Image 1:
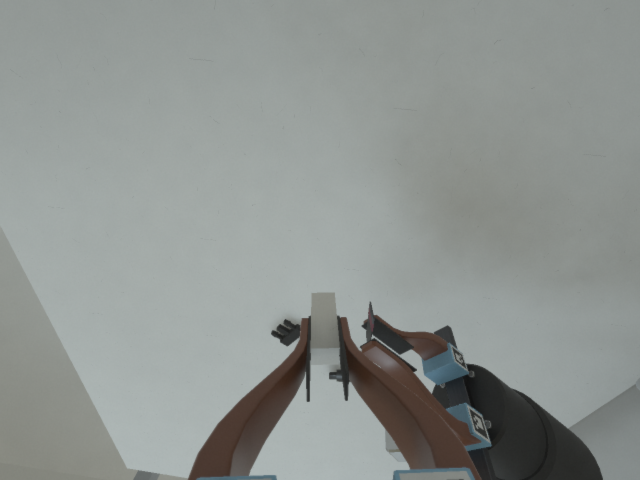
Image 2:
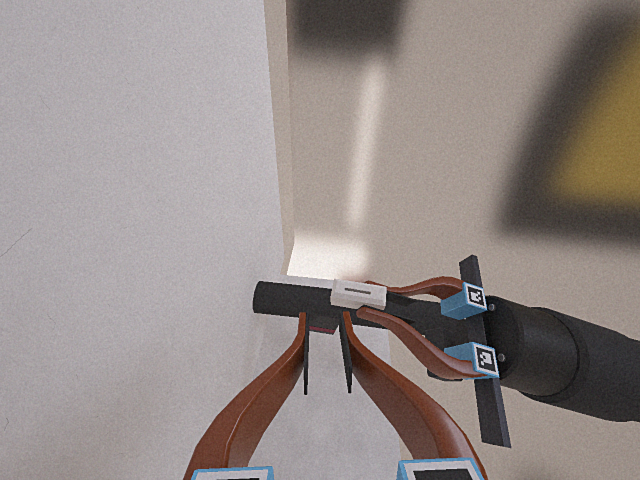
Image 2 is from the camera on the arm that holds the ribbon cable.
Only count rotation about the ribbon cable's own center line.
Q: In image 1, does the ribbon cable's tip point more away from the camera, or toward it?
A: Toward

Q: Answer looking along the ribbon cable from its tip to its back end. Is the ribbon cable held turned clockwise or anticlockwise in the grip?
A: Anticlockwise

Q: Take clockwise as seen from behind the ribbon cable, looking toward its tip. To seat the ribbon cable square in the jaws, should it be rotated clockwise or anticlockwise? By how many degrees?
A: Anticlockwise, 9°

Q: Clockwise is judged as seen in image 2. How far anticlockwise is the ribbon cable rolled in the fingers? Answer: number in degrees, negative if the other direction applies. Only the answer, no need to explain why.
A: -9

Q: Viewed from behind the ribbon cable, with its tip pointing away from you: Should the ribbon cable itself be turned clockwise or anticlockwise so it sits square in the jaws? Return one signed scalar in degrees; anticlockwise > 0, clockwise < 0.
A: 9
